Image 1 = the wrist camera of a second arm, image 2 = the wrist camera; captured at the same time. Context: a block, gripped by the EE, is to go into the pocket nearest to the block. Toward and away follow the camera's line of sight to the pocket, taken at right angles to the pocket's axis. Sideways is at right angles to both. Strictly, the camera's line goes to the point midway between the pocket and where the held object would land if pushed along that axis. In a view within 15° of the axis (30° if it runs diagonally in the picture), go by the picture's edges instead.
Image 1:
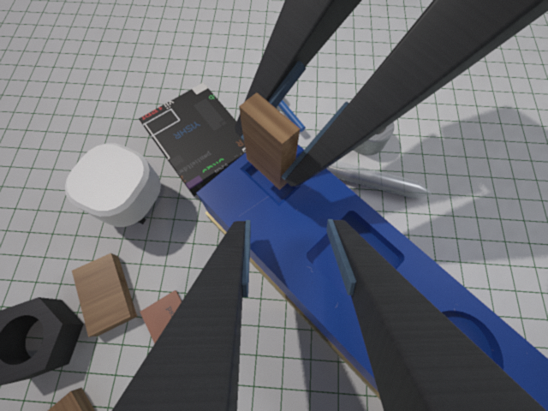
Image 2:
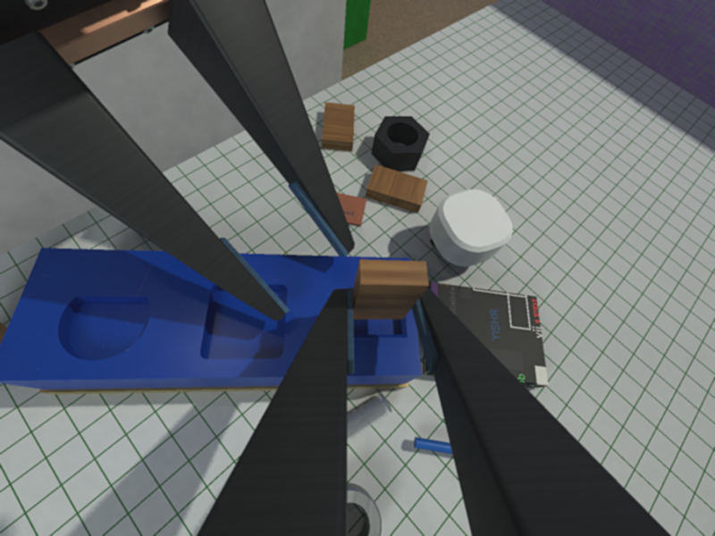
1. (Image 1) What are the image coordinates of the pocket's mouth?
(270, 177)
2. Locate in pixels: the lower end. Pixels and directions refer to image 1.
(269, 168)
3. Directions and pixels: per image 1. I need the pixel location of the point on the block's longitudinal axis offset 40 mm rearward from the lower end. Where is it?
(269, 120)
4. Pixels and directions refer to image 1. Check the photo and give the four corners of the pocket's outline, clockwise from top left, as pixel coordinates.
(244, 168), (261, 154), (296, 185), (279, 201)
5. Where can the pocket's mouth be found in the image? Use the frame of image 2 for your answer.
(374, 320)
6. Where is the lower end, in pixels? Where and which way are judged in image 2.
(376, 309)
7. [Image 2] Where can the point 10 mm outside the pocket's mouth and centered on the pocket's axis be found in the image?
(377, 314)
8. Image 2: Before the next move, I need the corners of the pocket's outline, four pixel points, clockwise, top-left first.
(346, 307), (401, 307), (403, 333), (346, 333)
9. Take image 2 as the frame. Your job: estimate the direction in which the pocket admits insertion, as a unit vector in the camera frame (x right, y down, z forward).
[-0.11, 0.42, 0.90]
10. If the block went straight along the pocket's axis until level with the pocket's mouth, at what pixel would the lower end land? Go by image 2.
(372, 317)
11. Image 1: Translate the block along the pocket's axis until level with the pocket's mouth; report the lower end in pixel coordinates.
(269, 179)
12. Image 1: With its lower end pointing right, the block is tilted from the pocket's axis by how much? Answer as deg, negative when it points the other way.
0
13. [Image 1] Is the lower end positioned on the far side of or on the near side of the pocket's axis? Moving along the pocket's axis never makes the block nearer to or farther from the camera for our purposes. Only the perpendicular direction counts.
Near side
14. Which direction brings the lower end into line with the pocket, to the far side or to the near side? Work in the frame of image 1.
Far side
